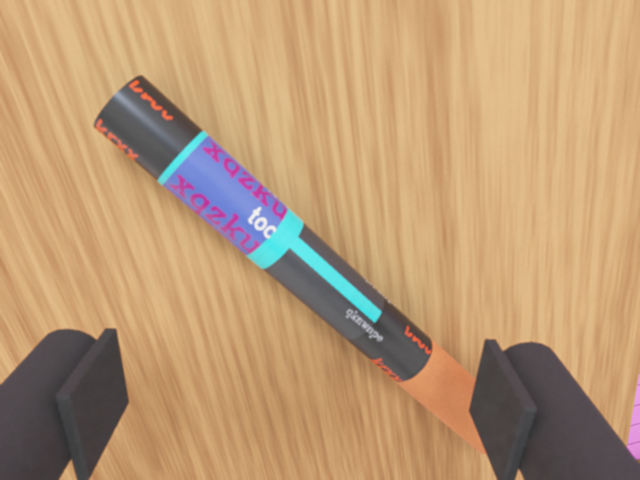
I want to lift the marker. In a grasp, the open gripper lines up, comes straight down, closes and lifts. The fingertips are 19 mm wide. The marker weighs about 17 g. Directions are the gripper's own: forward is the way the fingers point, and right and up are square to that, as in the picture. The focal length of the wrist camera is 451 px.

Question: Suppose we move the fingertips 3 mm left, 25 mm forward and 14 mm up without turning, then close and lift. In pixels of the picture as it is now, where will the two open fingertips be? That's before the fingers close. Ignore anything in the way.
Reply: (145, 252) and (441, 262)

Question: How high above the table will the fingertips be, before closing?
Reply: 13 mm

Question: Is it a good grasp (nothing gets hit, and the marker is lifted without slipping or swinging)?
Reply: No.
